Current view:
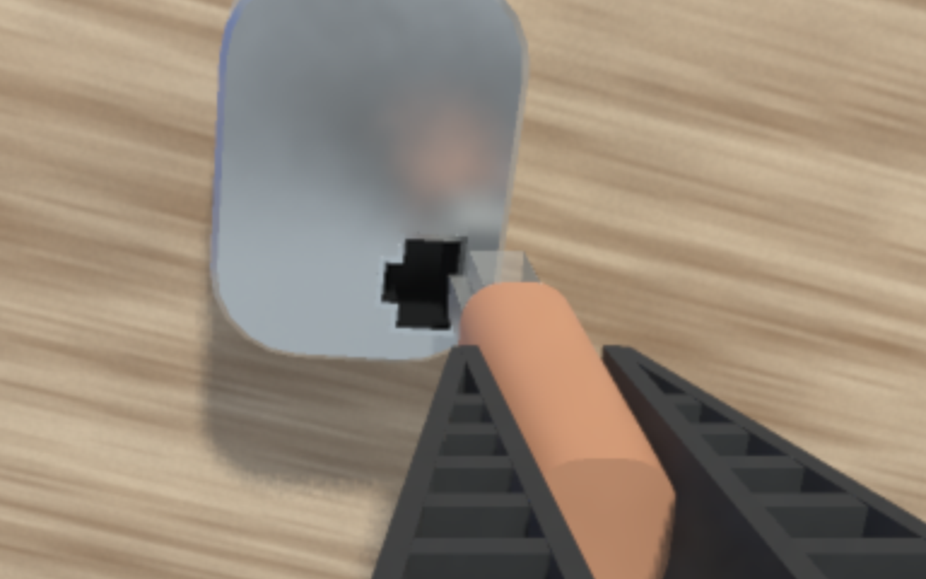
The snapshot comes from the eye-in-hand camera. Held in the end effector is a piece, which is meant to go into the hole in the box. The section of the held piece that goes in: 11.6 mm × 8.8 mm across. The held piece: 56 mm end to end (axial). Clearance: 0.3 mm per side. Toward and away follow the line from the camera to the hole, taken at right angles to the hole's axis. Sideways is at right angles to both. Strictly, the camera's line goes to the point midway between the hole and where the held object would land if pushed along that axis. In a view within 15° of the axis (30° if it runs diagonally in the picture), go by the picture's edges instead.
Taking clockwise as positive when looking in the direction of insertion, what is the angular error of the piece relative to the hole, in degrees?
-4°
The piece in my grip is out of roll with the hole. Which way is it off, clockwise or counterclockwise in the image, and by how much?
Counterclockwise, by 4°.
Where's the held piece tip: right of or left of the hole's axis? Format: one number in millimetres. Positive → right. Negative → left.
7.2
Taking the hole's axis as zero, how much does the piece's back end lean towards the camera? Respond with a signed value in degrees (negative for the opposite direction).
0
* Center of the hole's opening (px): (427, 285)
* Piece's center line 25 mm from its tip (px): (529, 379)
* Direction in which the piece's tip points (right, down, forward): [0.00, -0.40, 0.92]
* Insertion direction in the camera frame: [0.00, -0.40, 0.92]
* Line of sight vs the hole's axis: 21°
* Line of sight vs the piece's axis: 23°
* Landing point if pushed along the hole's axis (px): (488, 283)
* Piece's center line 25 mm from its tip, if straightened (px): (529, 379)
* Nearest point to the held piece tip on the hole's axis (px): (431, 297)
